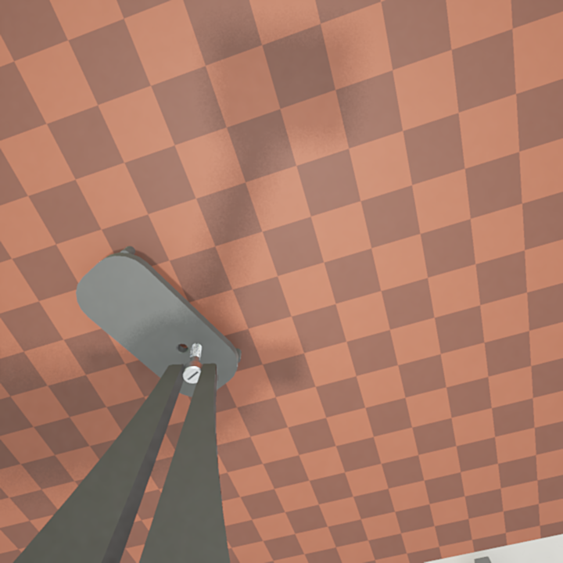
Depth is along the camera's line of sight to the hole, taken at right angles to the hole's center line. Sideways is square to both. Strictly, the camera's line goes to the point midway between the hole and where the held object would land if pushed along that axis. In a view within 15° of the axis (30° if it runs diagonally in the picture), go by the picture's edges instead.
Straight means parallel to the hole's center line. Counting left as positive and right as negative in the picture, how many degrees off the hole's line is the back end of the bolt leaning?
-7°
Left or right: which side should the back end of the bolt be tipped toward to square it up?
Left
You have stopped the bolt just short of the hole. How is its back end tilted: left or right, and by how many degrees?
Right, 7°
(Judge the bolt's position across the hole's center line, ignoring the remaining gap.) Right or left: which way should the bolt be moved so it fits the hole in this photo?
left
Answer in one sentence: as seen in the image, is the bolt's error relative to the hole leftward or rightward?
Its error is rightward.
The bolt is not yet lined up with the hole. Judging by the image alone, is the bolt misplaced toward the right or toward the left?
Toward the right
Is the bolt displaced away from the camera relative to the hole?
No
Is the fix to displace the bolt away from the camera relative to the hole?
Yes
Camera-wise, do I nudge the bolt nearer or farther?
farther
